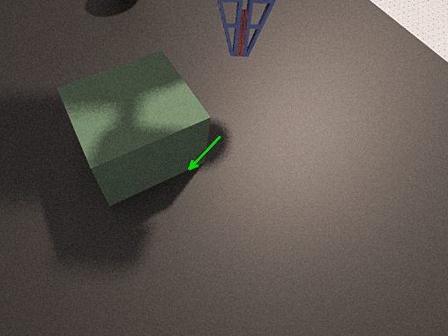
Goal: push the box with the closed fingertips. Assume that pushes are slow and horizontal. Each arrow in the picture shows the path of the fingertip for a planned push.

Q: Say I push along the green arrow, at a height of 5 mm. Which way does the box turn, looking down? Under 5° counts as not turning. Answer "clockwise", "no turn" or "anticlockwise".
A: clockwise
